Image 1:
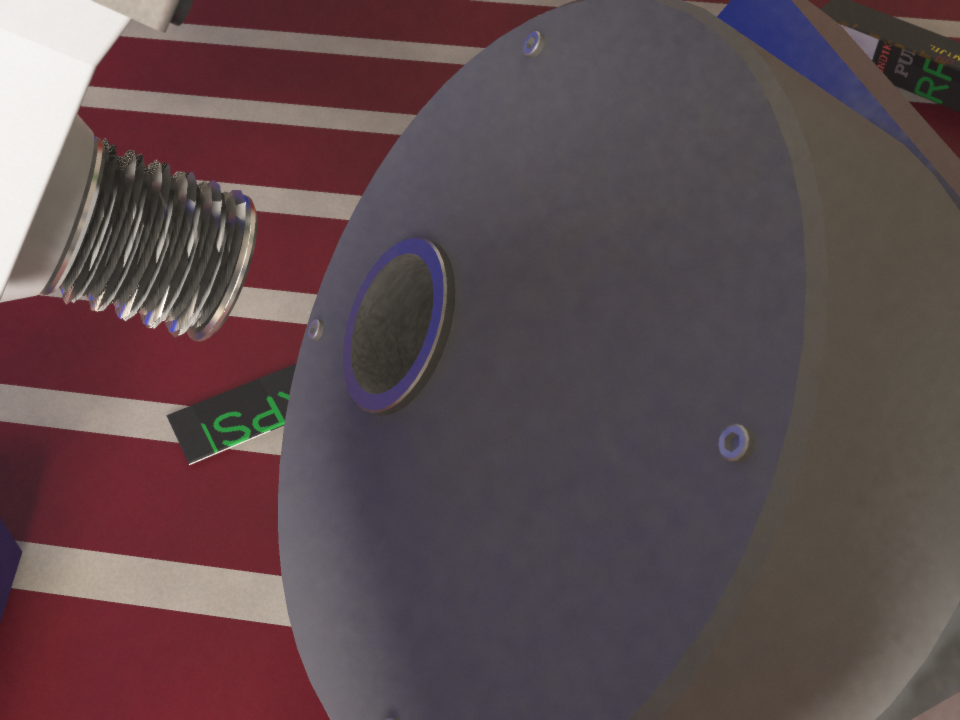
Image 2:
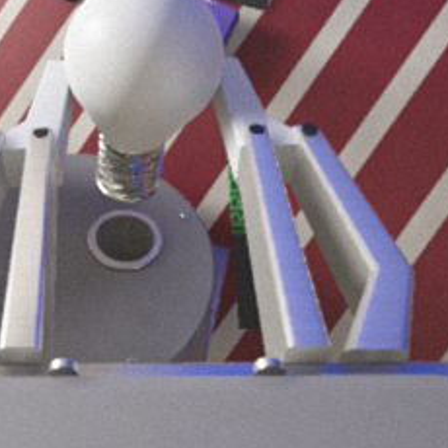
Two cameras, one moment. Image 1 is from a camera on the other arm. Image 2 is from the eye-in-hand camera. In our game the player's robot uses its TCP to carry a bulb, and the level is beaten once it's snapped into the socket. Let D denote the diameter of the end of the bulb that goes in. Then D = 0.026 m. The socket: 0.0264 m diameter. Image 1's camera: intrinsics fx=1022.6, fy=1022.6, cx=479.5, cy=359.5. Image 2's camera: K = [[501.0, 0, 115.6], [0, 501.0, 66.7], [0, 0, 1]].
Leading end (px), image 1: x=224, y=269
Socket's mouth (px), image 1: x=390, y=323
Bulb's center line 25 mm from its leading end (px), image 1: x=68, y=215
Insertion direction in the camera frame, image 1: [0.78, 0.25, 0.57]
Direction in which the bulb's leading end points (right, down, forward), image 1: [0.81, 0.28, 0.52]
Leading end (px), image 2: x=127, y=181
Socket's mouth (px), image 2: x=125, y=237
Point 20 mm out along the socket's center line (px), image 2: x=126, y=203
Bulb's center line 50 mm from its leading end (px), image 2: x=140, y=76
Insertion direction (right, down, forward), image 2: [-0.02, 0.87, 0.49]
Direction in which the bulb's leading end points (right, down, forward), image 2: [-0.09, 0.87, 0.49]
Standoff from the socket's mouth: 32 mm
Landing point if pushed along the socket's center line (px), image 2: x=124, y=237
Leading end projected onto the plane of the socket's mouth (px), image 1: x=390, y=323

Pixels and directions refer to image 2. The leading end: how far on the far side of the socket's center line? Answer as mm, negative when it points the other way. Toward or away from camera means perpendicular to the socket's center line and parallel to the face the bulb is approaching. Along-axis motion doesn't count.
0

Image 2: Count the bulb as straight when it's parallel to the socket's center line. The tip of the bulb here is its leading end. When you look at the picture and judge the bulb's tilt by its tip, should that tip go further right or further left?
The tip should go further right.

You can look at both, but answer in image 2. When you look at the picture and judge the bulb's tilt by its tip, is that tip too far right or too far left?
The tip is too far left.
